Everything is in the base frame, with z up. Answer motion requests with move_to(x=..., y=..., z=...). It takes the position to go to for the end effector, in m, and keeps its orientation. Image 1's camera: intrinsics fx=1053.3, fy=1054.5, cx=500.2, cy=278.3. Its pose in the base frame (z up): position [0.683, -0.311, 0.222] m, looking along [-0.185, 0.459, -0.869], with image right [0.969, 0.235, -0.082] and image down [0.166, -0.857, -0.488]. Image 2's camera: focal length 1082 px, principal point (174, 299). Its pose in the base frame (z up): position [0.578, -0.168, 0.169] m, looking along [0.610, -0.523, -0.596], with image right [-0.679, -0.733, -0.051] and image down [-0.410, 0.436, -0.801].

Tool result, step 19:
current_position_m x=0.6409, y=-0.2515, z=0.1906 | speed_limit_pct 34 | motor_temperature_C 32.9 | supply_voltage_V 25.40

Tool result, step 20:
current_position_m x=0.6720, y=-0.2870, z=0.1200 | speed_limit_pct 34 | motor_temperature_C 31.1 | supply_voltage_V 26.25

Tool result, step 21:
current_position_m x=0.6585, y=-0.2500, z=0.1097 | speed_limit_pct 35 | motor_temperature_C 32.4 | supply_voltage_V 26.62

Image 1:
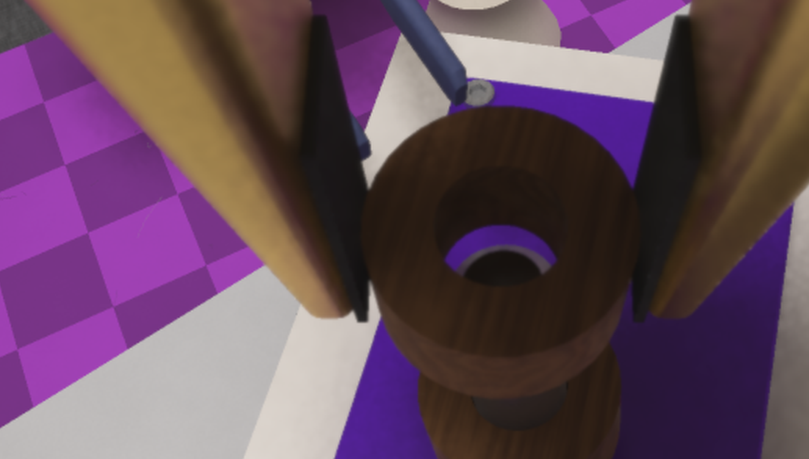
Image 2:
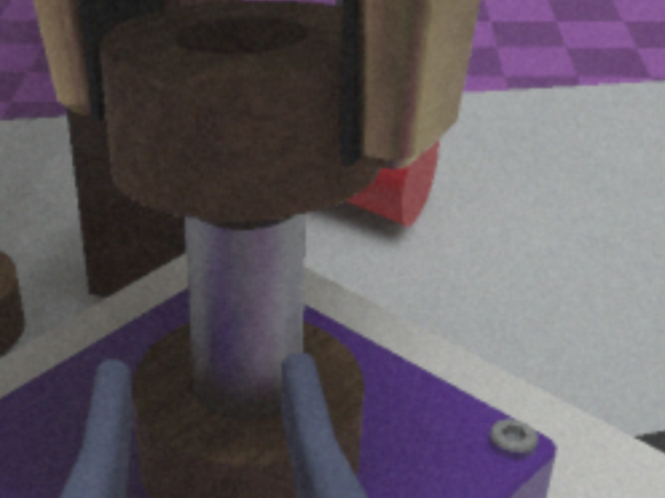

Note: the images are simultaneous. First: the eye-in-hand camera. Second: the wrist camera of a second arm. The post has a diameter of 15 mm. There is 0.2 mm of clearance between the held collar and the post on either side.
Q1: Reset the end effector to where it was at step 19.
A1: move_to(x=0.6409, y=-0.2515, z=0.1906)
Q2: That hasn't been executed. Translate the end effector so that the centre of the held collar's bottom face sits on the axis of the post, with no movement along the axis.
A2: move_to(x=0.6585, y=-0.2498, z=0.1097)
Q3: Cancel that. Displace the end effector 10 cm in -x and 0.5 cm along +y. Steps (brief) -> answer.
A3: Now at x=0.6585, y=-0.2500, z=0.1097
Move by x=-0.1000, y=0.0050, z=0.0000
x: 0.6585 - 0.1000 = 0.5585
y: -0.2500 + 0.0050 = -0.2450
z: 0.1097 + 0.0000 = 0.1097
Answer: move_to(x=0.5585, y=-0.2450, z=0.1097)
